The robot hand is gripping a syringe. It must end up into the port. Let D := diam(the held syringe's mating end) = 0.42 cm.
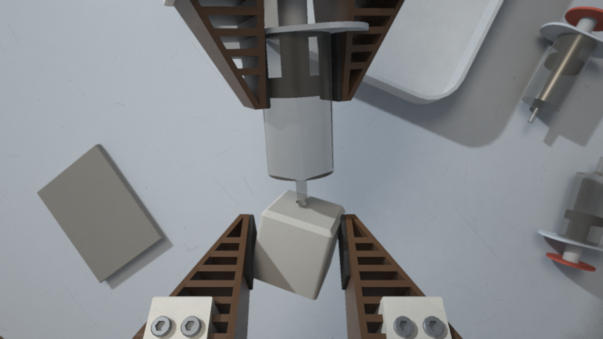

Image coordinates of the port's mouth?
[301, 202]
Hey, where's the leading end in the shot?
[302, 205]
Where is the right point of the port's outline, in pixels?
[307, 204]
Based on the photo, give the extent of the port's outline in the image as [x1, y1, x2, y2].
[295, 200, 307, 205]
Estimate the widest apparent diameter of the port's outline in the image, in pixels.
12 px
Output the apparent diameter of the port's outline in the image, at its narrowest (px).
4 px
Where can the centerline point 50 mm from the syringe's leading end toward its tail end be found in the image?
[295, 64]
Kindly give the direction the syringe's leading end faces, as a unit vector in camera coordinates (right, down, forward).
[0.05, 0.96, 0.28]
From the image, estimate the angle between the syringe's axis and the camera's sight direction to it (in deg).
69°
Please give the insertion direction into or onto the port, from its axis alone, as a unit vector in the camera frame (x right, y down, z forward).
[-0.21, 0.93, 0.30]
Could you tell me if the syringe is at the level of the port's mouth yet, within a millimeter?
yes
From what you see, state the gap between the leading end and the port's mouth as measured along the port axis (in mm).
0.5 mm
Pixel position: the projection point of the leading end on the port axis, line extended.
[302, 201]
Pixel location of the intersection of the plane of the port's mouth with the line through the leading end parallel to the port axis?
[302, 206]
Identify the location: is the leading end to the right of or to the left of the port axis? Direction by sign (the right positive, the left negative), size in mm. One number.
0.5
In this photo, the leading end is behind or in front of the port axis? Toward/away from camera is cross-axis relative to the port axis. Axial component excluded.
in front
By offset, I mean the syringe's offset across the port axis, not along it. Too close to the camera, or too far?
Too close.
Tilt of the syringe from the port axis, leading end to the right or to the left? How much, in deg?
right, 15°
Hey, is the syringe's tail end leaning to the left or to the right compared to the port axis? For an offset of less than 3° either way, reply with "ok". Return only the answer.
left
